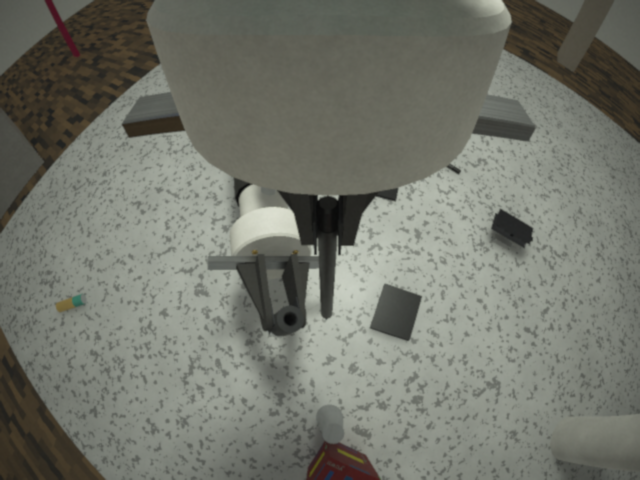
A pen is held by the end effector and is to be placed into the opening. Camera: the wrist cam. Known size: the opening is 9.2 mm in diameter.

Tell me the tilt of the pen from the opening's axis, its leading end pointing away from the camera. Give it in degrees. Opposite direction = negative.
13
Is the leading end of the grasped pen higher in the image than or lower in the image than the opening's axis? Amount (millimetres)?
lower, 10.7 mm
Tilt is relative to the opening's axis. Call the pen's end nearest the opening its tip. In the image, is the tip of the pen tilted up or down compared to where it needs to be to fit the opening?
down
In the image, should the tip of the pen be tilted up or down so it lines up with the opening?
up
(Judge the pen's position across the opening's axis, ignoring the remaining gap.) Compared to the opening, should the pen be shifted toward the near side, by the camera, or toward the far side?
Toward the near side, 21.8 mm.
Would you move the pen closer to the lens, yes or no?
Yes
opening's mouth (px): (290, 319)
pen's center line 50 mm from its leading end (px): (326, 292)
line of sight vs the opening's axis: 15°
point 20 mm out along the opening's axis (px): (297, 314)
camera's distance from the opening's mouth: 21.9 cm
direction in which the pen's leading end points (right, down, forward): [0.01, 0.52, 0.85]
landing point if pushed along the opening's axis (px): (323, 320)
